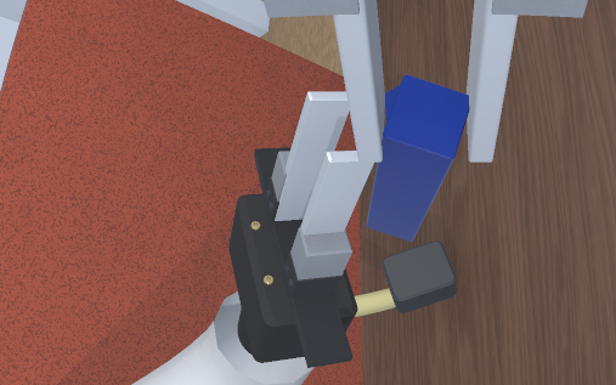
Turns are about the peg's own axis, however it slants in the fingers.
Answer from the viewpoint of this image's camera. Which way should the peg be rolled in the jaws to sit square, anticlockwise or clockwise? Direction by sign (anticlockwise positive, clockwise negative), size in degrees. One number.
17

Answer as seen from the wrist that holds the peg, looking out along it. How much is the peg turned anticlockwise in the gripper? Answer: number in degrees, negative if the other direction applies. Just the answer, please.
-17

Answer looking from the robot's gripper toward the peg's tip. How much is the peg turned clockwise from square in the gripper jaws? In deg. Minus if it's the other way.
17

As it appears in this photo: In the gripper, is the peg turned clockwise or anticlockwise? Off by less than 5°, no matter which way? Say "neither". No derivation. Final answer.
clockwise
